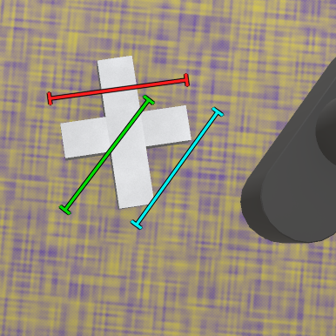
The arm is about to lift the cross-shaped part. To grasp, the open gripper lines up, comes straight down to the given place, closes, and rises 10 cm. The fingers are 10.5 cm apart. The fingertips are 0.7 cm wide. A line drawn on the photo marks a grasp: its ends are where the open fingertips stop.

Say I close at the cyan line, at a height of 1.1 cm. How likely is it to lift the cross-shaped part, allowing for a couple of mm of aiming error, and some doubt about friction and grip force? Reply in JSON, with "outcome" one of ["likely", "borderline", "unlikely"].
{"outcome": "unlikely"}
